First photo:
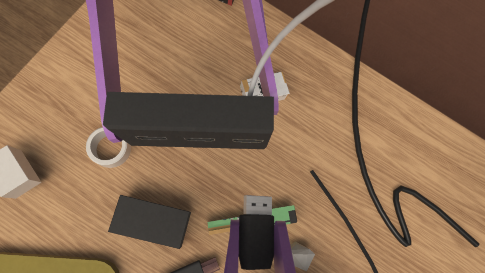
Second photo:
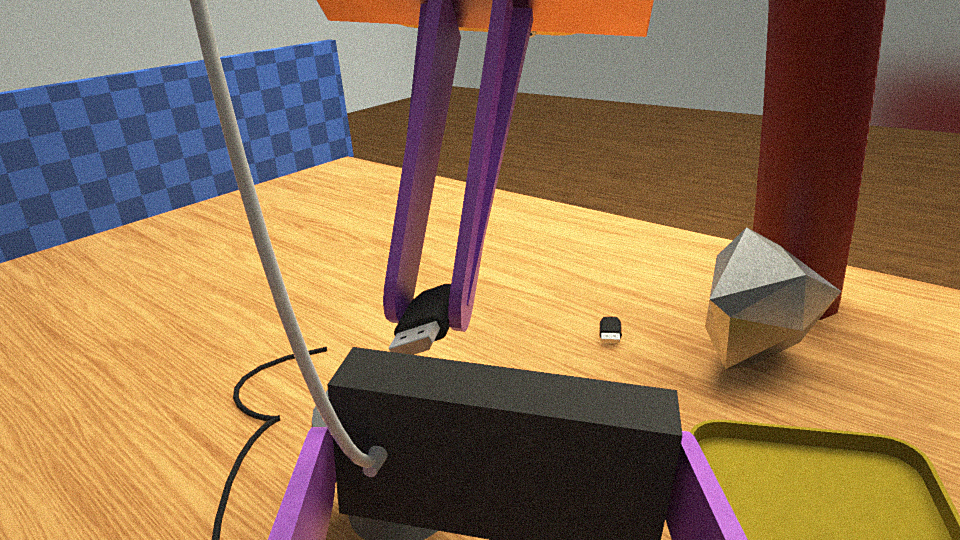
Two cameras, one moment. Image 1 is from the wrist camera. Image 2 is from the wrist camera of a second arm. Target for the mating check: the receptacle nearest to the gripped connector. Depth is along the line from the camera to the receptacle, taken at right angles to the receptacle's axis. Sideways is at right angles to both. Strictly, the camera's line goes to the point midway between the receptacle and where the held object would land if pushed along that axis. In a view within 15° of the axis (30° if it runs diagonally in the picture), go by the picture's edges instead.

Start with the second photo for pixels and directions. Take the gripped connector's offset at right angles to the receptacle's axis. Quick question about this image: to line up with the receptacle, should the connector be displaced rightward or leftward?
It should be displaced rightward.
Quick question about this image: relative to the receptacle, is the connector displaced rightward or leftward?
It's displaced leftward.
